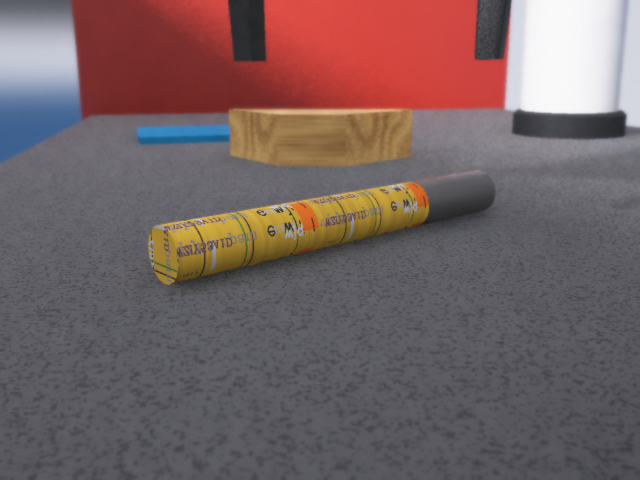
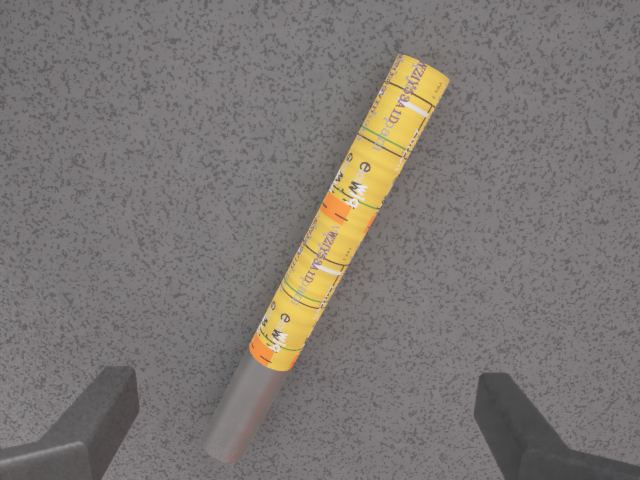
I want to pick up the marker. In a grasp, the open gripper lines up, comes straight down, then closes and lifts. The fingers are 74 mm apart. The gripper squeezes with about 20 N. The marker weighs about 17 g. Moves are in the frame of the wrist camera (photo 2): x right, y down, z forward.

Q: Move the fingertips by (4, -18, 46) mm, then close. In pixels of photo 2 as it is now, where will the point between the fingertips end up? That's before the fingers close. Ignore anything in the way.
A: (324, 288)

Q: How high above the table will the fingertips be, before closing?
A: 8 mm

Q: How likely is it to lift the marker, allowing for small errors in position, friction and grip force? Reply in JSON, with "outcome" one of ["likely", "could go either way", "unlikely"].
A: {"outcome": "could go either way"}

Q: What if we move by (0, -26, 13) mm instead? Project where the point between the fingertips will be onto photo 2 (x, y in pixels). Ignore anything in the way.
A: (309, 269)

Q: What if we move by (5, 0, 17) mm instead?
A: (329, 372)

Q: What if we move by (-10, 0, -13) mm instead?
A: (254, 416)

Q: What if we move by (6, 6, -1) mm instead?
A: (333, 420)

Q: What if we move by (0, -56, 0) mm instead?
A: (307, 137)

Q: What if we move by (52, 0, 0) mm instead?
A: (547, 394)
